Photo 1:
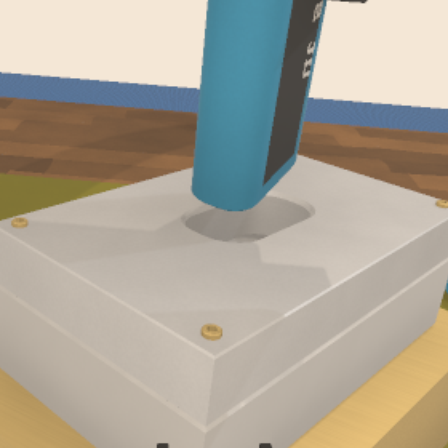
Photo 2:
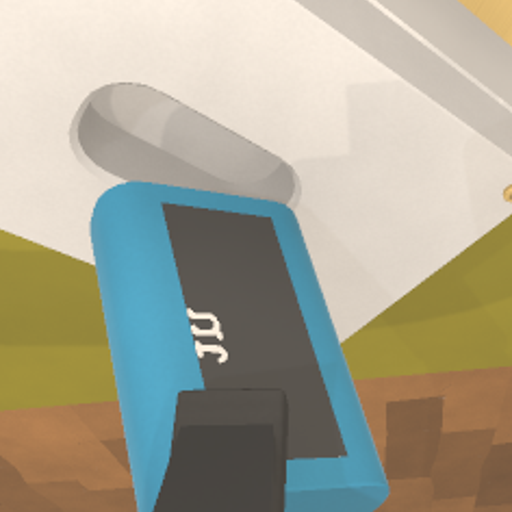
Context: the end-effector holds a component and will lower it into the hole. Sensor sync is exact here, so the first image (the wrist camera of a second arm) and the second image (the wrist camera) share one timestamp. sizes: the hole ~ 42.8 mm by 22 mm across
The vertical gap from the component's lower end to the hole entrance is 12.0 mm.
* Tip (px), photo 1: (245, 174)
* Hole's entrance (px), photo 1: (250, 213)
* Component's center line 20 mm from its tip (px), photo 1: (254, 109)
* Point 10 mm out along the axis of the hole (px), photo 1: (255, 181)
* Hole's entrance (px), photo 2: (191, 169)
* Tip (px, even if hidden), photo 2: (198, 227)
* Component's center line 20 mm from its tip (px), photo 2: (219, 309)
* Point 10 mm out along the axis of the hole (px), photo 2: (190, 208)
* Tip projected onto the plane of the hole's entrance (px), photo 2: (199, 181)
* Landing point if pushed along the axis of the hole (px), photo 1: (240, 213)

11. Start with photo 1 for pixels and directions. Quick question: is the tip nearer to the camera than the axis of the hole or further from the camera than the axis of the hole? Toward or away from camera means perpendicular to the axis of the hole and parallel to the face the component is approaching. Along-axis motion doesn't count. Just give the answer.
Nearer

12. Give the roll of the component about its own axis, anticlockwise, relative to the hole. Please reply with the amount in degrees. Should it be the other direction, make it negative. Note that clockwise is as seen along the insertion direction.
12.6

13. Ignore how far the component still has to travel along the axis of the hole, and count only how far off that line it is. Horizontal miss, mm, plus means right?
-3.0 mm

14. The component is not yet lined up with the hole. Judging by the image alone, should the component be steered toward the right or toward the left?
Toward the right

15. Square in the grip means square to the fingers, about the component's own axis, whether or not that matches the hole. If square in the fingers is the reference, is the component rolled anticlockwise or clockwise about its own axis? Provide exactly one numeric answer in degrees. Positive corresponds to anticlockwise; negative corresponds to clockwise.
-29.2

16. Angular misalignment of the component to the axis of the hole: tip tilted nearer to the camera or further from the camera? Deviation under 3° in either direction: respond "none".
Further

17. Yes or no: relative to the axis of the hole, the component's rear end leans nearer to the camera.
Yes

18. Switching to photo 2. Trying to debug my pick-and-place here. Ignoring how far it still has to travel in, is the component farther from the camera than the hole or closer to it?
Farther
